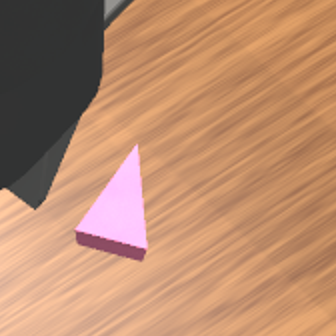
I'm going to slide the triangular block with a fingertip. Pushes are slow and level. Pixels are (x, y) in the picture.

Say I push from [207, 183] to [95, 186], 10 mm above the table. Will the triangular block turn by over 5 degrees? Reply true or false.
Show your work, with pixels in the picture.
In the picture, it goes mostly left.
The center of mass is at [118, 215].
The push's line passes above the center of mass.
Pushing left, above the center of mass, turns it counterclockwise.
Answer: true
